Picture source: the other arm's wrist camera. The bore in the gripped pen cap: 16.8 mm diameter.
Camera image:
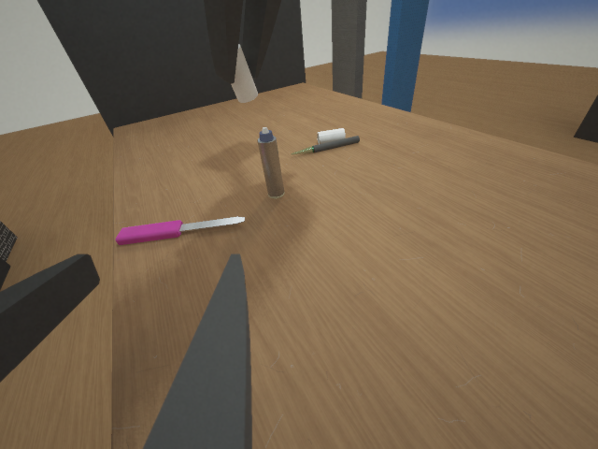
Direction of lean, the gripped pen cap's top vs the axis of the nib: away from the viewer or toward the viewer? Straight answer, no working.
toward
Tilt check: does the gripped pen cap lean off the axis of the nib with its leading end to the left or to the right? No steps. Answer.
right
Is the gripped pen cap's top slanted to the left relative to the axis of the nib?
yes
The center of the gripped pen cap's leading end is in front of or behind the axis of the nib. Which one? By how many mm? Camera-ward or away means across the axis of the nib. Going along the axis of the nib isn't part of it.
Can't tell exactly from this view: somewhere between 8.0 mm in front and 5.0 mm behind. I'd look again from closer, or from another side.
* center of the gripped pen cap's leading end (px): [248, 97]
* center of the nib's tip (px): [264, 127]
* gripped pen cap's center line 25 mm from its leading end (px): [237, 70]
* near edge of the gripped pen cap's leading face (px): [249, 101]
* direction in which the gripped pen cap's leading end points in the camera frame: [0.24, 0.58, 0.78]
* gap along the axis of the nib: 32.3 mm
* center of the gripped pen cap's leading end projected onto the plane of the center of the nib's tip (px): [254, 130]
